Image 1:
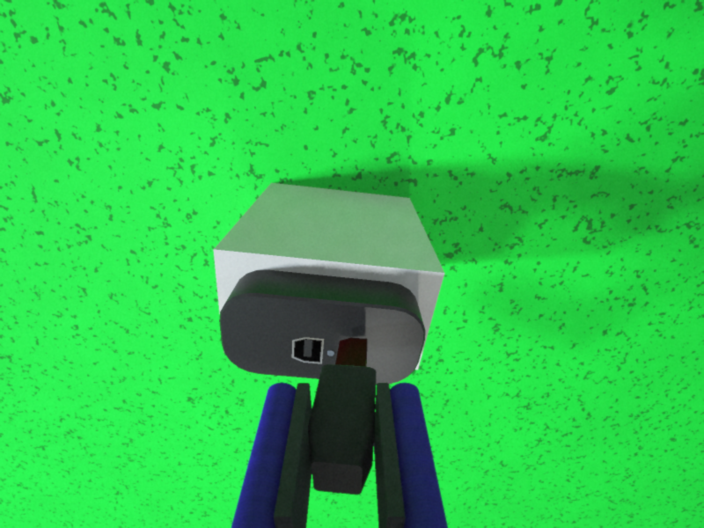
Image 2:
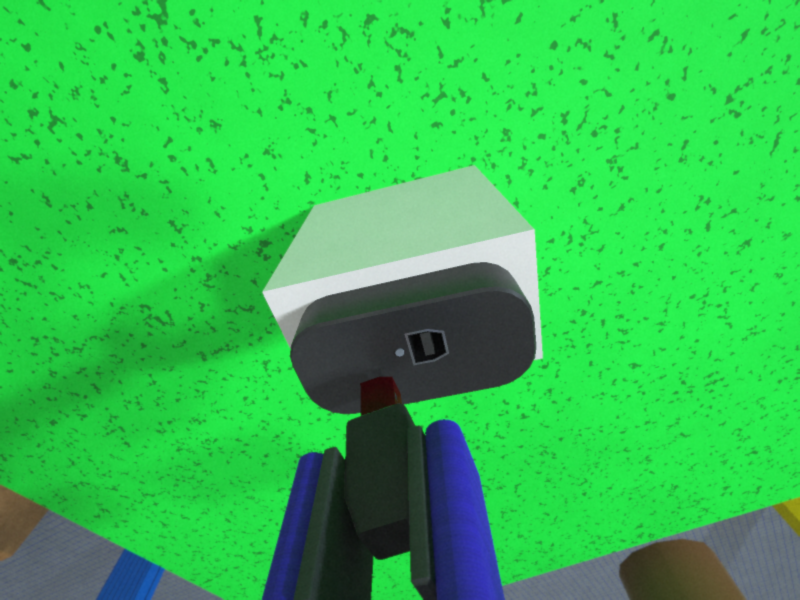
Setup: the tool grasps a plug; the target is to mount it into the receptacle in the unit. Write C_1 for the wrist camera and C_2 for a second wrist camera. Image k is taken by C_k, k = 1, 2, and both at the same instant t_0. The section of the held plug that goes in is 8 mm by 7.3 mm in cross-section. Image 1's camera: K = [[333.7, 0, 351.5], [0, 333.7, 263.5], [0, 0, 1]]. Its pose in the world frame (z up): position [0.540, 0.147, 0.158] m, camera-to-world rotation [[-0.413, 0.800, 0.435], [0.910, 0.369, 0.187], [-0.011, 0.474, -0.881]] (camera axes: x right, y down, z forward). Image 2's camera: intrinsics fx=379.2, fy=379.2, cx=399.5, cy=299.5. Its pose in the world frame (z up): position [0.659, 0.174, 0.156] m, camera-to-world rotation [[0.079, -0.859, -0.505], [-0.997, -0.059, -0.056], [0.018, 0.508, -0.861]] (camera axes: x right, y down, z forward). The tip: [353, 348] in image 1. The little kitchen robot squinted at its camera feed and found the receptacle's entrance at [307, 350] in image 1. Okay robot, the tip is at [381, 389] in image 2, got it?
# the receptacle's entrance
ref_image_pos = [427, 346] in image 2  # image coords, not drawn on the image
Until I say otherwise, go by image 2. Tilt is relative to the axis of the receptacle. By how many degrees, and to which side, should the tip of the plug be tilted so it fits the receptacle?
5° to the right
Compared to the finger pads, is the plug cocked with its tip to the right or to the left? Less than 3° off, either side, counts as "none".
left
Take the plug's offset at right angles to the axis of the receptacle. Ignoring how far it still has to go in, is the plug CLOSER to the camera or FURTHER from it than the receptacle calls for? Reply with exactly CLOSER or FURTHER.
FURTHER
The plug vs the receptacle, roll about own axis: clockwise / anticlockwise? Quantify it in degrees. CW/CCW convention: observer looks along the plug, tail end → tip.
anticlockwise, 6°
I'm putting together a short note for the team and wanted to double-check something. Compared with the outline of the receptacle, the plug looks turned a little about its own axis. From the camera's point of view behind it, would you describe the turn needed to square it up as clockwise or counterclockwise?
Clockwise
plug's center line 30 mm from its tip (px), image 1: [339, 459]
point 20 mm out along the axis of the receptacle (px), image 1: [296, 410]
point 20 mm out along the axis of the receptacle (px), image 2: [436, 412]
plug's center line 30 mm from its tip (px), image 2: [391, 517]
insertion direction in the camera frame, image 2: [-0.02, -0.51, 0.86]
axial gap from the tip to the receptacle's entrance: 4.4 mm
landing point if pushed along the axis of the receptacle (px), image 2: [382, 376]
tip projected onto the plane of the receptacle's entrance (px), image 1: [353, 337]
